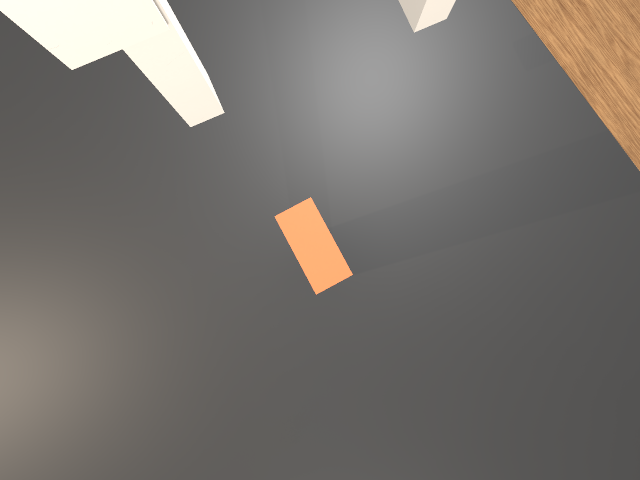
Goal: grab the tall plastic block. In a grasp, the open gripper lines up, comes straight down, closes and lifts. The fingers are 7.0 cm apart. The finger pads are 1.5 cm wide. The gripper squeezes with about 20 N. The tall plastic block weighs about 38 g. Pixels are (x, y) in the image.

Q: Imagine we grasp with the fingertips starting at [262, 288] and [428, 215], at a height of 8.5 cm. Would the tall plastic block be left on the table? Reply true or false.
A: false
